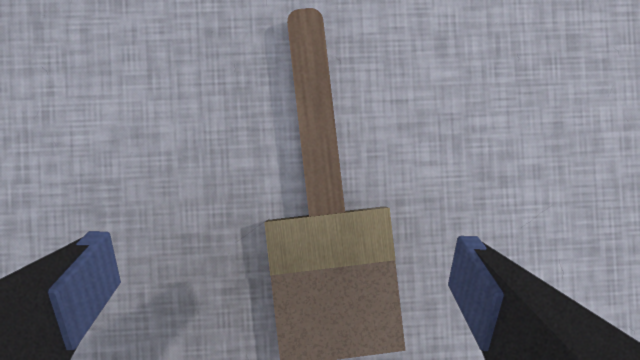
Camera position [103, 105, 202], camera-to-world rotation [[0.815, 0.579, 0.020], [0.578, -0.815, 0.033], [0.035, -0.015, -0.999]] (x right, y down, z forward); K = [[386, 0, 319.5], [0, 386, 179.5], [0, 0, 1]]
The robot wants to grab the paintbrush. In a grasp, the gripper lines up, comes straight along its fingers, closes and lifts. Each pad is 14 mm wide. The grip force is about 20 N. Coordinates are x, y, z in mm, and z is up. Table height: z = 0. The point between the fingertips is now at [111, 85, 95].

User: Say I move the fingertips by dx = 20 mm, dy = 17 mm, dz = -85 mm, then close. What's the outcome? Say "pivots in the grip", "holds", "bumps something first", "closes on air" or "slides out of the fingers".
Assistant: holds

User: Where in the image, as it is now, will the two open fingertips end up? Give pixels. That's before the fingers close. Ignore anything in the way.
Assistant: [254, 220] and [438, 223]

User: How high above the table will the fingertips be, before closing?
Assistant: 10 mm

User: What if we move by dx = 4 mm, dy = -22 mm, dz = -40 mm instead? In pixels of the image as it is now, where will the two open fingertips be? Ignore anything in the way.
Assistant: [144, 292] and [389, 293]

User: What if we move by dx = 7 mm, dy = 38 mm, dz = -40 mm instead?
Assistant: [242, 165] and [482, 169]

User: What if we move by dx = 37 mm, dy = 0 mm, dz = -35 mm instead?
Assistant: [247, 298] and [496, 299]

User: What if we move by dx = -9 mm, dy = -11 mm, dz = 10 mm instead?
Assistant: [38, 281] and [414, 284]

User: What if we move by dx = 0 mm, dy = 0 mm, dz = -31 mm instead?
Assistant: [160, 241] and [419, 244]

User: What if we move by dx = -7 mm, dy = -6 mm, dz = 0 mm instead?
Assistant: [82, 260] and [419, 263]
